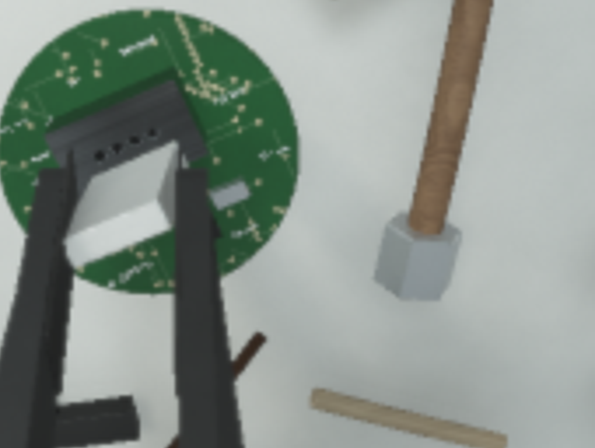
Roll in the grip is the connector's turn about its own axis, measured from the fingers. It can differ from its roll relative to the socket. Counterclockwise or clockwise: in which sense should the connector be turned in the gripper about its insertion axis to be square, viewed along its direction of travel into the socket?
Clockwise
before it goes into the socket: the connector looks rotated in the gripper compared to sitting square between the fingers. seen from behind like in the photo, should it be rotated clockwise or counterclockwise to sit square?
clockwise
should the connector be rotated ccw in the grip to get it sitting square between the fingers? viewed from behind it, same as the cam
no
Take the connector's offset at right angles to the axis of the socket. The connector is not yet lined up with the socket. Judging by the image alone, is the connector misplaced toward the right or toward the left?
Toward the right
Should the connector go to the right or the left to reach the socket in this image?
The left
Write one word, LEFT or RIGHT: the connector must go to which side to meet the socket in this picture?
LEFT
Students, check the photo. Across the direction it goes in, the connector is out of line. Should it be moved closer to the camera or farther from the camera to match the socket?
Farther
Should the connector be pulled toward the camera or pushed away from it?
pushed
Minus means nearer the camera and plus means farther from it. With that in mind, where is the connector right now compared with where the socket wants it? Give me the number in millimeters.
-2.8 mm
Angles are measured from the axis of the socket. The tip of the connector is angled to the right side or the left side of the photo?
It is angled to the right side.
